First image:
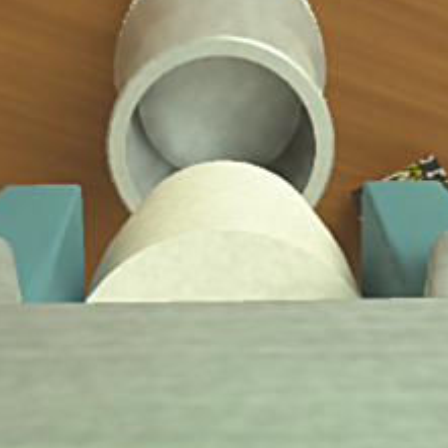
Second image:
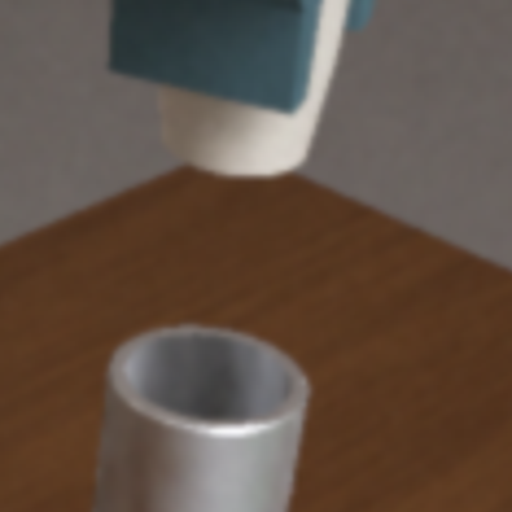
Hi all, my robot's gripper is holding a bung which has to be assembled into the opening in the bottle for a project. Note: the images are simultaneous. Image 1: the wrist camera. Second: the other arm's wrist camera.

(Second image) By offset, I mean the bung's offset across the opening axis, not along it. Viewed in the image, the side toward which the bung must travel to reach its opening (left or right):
Right

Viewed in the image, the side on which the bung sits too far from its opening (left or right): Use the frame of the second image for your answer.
Left
